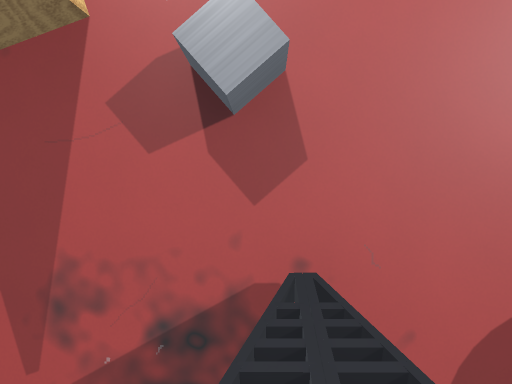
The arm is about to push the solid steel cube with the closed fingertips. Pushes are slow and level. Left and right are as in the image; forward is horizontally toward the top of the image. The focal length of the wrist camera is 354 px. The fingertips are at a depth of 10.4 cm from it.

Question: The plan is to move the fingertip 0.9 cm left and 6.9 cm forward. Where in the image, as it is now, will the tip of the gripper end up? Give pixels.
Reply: [271, 52]

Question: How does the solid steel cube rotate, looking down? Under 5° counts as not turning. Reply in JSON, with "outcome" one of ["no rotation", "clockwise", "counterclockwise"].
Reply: {"outcome": "counterclockwise"}
